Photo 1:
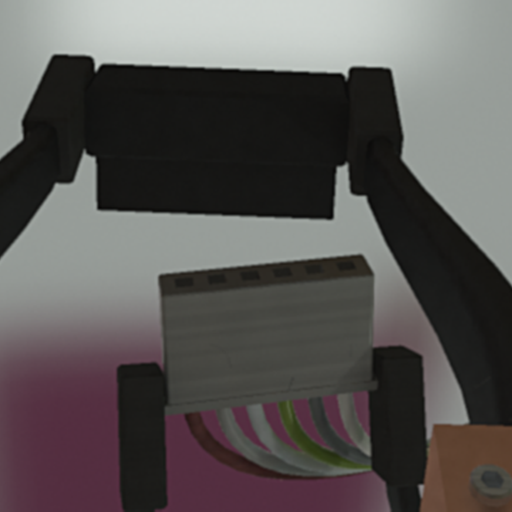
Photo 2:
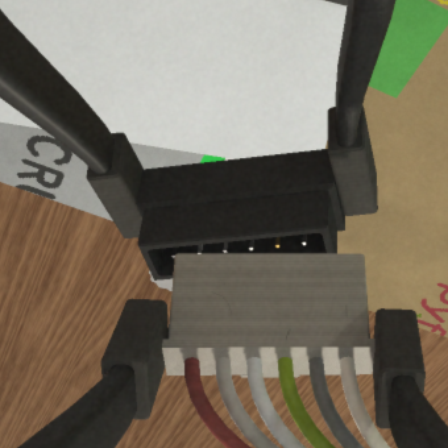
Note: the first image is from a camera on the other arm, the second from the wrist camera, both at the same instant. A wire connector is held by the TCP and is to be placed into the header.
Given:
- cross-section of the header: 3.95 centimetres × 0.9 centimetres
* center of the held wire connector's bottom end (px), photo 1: (266, 273)
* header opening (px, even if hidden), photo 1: (217, 202)
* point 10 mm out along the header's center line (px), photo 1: (216, 250)
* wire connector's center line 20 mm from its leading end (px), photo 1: (267, 367)
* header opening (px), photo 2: (237, 255)
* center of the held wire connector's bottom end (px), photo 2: (270, 266)
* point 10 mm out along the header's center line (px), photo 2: (234, 289)
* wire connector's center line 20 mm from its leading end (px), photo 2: (269, 342)
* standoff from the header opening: 10.7 mm
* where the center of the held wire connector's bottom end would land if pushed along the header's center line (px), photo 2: (273, 229)
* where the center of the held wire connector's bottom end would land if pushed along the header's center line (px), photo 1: (268, 220)
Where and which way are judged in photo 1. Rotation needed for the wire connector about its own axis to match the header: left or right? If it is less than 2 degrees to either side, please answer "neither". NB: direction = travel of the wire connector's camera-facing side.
left
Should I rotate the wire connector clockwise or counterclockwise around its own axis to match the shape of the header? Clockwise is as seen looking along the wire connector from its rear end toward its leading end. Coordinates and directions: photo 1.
counterclockwise
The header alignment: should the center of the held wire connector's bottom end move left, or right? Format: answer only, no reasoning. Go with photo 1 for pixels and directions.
left
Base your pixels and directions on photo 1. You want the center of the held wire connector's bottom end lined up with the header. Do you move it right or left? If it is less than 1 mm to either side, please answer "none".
left
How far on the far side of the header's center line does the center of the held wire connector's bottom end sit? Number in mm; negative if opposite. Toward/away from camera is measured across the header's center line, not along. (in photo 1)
-7.2
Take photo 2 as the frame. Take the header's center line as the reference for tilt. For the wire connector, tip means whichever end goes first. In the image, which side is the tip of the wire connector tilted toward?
Left
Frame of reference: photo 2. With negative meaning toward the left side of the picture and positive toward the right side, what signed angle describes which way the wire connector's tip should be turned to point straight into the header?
+3°
